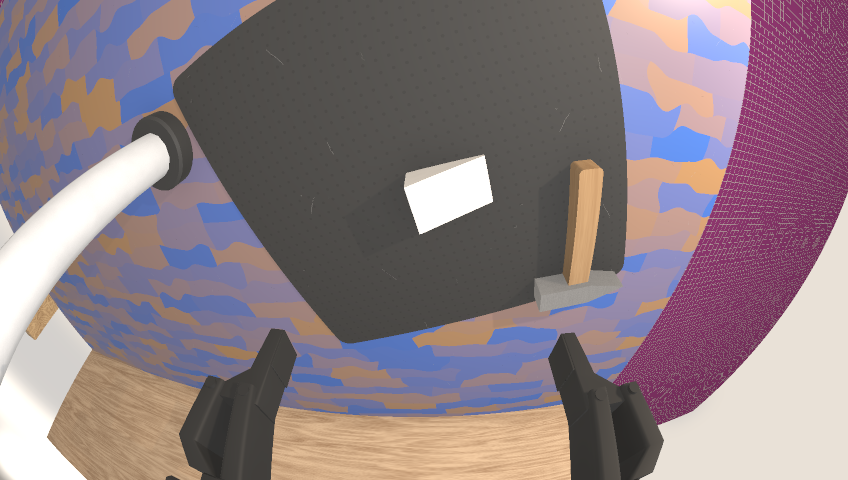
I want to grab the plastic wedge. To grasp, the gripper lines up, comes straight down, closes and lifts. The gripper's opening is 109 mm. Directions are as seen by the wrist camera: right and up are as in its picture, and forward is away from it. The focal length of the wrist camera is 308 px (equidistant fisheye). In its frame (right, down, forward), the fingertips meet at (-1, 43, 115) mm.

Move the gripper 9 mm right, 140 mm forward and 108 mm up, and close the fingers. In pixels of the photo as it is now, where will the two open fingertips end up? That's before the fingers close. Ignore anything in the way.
(369, 163) and (496, 166)

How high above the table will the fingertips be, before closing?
17 mm

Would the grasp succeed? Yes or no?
No

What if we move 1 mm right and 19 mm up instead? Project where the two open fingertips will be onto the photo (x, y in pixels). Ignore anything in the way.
(291, 298) and (560, 302)

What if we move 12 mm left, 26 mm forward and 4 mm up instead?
(290, 317) and (511, 323)

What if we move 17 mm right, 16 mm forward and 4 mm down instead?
(341, 342) and (572, 339)

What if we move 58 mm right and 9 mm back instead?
(431, 357) and (666, 336)

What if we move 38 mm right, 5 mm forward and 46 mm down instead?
(386, 435) and (604, 417)

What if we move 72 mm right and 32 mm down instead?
(465, 417) and (664, 385)

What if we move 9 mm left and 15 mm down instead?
(276, 373) and (530, 381)

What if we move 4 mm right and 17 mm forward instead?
(313, 332) and (547, 334)
